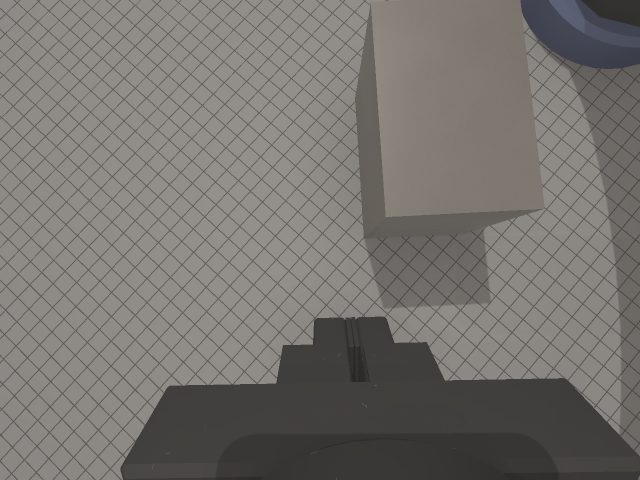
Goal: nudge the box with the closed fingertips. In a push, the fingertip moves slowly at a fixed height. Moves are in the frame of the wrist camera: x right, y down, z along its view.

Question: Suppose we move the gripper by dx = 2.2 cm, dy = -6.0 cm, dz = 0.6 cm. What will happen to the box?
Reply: It slides along with almost no turn.
